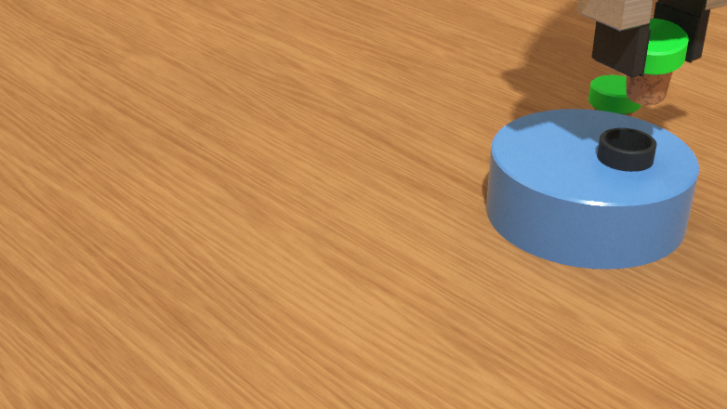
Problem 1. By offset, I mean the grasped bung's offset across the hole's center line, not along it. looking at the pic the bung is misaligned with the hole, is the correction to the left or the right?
to the left
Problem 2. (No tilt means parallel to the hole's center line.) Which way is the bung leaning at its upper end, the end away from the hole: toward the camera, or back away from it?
Toward the camera
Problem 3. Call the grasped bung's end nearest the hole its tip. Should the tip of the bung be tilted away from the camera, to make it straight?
No
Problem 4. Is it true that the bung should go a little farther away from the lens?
No
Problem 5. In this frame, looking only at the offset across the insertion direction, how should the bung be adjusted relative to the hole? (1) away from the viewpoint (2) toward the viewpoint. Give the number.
2
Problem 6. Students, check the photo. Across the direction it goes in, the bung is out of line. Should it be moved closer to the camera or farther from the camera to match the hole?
Closer
